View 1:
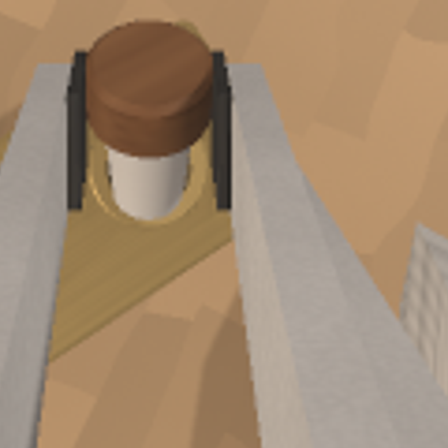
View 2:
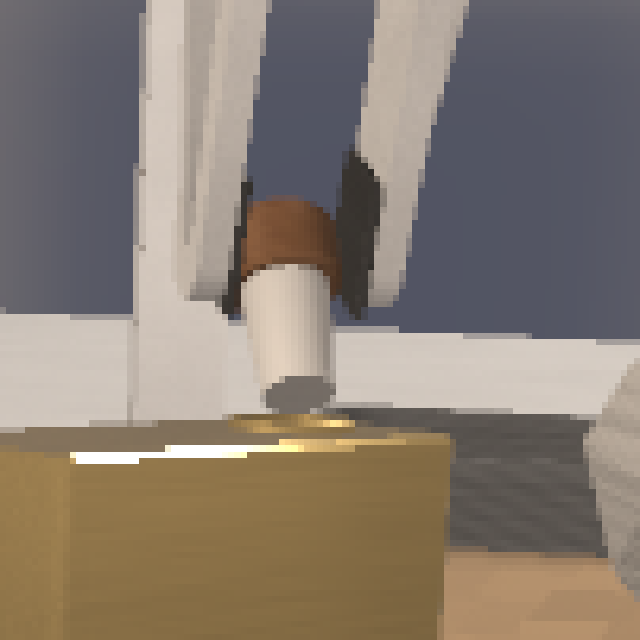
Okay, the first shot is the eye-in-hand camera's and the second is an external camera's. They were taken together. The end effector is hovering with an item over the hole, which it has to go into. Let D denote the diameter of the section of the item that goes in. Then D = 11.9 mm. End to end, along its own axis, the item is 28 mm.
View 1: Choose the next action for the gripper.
Tilt the item's rear end 38° toward the bottom of the picture, pivoting on its tip. Shift the item 3.1 mm toward the top of the picture. Then guide it straight in.
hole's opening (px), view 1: (148, 168)
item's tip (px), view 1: (148, 190)
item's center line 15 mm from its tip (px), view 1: (148, 124)
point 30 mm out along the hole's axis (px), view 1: (148, 173)
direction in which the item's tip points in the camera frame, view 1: [-0.01, 0.70, 0.72]
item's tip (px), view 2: (298, 395)
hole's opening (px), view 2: (292, 418)
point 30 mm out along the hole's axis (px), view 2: (303, 196)
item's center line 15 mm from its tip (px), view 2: (285, 304)
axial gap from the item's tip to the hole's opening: 3.4 mm
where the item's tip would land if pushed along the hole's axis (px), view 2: (297, 420)
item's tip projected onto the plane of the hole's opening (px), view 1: (148, 190)
